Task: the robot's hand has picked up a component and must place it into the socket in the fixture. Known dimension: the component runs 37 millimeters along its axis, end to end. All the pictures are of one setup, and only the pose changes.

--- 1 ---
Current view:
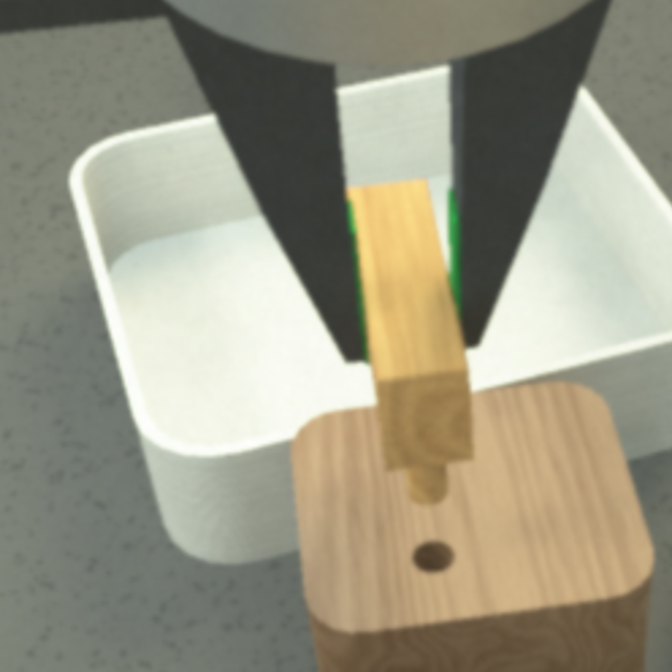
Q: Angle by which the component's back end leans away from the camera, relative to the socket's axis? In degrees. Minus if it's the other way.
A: 0.0
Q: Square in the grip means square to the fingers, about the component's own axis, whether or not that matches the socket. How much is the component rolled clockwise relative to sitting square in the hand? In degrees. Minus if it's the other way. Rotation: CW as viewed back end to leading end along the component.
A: 0.0
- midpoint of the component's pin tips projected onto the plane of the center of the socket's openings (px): (421, 492)

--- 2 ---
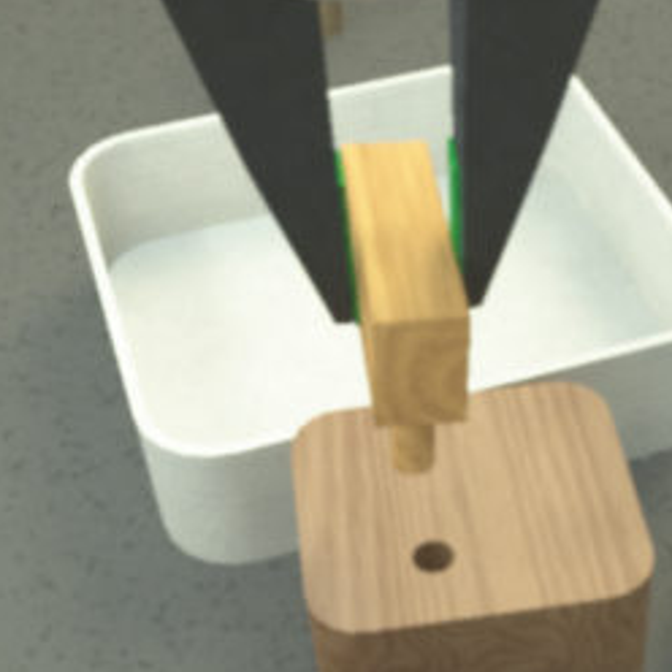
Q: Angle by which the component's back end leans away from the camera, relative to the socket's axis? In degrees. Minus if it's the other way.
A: 3.5
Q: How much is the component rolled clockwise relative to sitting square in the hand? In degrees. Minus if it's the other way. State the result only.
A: -0.2
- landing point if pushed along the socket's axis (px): (411, 513)
